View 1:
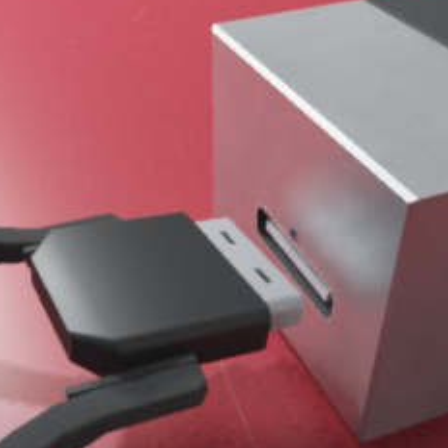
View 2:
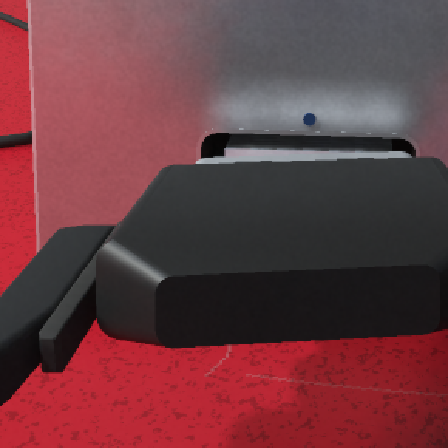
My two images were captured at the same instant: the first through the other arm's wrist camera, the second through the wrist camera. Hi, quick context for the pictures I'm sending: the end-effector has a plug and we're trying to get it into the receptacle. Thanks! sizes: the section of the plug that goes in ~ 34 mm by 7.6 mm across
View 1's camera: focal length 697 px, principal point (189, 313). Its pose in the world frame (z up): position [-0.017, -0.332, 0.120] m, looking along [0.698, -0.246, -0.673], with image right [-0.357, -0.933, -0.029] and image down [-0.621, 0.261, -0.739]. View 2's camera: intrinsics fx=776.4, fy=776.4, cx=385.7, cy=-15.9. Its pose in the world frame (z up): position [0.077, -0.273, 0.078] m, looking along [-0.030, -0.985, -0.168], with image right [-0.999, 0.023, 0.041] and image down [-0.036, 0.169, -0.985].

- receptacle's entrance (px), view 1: (291, 259)
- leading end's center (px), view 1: (259, 268)
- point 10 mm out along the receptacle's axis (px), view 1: (248, 271)
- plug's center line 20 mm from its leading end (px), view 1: (172, 284)
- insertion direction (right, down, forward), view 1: [0.93, -0.26, 0.25]
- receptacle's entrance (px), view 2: (308, 159)
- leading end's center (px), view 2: (304, 178)
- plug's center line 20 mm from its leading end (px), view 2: (303, 221)
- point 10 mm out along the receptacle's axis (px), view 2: (303, 186)
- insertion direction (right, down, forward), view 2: [-0.02, -0.17, 0.99]
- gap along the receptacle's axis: 7 mm
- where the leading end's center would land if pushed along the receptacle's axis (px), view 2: (308, 159)
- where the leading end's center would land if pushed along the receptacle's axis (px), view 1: (291, 259)
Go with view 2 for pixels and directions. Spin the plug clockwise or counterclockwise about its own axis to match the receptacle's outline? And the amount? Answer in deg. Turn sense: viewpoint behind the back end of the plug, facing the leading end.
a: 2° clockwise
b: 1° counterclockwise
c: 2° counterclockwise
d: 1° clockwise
a
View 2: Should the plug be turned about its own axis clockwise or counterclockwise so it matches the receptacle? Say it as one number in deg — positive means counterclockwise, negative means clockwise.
-2
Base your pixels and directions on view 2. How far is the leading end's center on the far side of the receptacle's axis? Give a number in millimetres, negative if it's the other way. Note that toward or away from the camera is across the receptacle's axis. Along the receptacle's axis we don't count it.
0
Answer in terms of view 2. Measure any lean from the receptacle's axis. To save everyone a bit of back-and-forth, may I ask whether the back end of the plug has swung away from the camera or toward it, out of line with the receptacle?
Toward
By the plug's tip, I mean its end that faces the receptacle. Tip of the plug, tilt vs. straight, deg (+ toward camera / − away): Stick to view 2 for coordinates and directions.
-9°
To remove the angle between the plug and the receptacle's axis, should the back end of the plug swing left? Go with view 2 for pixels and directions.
yes
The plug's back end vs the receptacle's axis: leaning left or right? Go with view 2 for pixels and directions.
right
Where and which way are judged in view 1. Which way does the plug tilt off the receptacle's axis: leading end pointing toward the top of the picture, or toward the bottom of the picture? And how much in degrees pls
4° down
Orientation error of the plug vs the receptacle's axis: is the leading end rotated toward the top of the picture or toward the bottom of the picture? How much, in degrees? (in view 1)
4° down
